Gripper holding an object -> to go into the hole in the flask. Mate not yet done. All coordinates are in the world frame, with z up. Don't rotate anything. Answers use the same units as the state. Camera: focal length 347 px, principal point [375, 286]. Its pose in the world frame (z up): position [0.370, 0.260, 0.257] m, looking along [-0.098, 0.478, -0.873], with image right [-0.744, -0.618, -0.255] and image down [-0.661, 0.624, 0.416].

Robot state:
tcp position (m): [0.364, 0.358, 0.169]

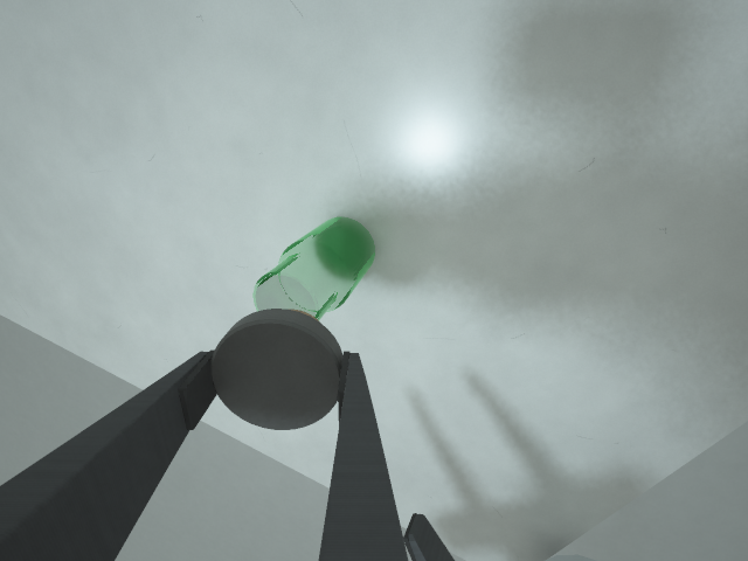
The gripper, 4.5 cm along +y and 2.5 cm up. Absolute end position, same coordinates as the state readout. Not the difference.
[0.364, 0.403, 0.194]
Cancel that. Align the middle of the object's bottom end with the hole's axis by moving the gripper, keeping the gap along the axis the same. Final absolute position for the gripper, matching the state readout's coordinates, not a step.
[0.378, 0.371, 0.169]
